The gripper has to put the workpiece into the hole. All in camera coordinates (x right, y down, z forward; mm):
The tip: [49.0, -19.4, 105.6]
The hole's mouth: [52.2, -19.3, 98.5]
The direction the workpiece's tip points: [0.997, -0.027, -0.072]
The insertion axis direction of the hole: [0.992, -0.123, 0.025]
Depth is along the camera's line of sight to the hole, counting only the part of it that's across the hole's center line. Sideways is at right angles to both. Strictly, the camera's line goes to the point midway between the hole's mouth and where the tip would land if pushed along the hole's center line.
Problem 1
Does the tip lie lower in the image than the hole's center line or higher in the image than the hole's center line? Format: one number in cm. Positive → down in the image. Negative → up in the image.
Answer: 0.0

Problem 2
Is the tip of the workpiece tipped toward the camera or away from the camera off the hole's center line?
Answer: toward

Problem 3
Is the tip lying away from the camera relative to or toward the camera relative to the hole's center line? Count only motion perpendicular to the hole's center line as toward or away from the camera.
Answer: away

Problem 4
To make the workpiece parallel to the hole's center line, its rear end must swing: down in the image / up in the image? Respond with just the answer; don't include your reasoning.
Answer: down
